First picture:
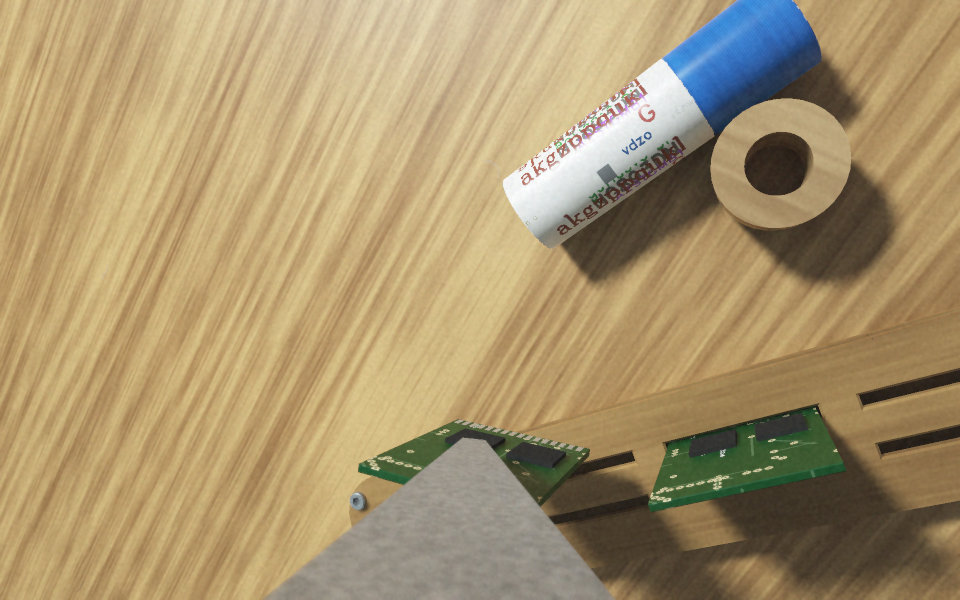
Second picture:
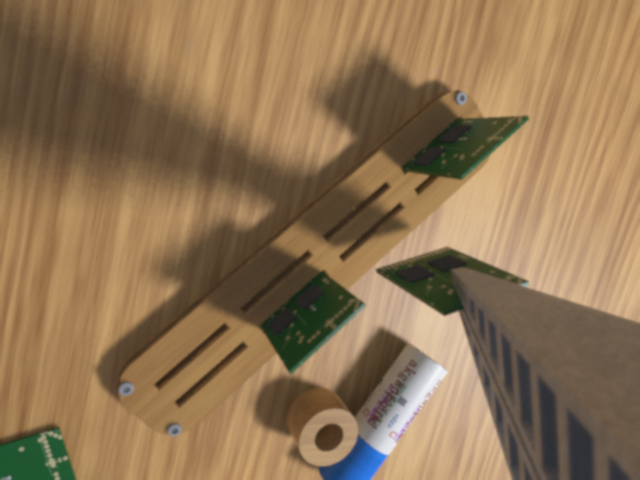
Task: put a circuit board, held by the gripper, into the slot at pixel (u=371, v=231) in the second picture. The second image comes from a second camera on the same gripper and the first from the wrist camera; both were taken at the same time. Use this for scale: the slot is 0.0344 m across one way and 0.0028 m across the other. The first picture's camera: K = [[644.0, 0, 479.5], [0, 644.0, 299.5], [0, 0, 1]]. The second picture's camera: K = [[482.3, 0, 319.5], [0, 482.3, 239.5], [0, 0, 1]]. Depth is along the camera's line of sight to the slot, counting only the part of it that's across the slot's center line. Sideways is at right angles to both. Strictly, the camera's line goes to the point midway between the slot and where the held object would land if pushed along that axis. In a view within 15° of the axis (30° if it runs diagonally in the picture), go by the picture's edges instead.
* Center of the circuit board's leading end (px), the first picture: [521, 436]
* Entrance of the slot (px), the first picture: [568, 473]
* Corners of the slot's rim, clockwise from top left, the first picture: [506, 483], [631, 452], [635, 463], [510, 493]
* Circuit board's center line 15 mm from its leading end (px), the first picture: [498, 451]
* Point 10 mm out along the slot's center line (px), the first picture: [558, 487]
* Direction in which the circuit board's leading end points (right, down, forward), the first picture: [0.38, -0.02, 0.92]
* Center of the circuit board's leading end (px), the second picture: [412, 258]
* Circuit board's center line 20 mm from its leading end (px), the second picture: [442, 274]
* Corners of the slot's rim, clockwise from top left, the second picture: [338, 256], [400, 202], [403, 207], [342, 261]
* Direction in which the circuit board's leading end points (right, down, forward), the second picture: [-0.37, -0.25, 0.90]
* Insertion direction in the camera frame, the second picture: [-0.34, -0.20, 0.92]
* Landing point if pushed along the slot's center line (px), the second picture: [396, 251]
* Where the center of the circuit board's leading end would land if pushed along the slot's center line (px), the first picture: [537, 422]
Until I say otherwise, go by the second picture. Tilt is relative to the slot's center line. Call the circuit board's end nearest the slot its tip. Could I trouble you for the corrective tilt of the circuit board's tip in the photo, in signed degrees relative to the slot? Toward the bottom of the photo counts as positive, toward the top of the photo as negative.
+2°
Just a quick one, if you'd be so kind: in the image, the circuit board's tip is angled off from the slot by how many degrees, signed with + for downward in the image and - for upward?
-2°
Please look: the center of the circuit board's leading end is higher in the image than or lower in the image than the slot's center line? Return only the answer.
Lower
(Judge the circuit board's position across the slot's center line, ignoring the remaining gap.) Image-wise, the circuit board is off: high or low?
Low
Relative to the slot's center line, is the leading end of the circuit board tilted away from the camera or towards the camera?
Towards
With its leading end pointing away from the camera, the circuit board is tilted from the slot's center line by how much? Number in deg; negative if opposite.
-3
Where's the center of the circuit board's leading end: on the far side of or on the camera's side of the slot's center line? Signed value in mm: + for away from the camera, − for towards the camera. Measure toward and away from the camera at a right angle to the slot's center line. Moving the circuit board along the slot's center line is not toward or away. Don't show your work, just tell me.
14.5
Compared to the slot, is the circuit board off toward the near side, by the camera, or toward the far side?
Toward the far side, 14.5 mm.
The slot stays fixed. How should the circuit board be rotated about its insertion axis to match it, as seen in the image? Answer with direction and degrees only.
counterclockwise 27 degrees
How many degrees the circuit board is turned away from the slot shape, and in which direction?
27° clockwise
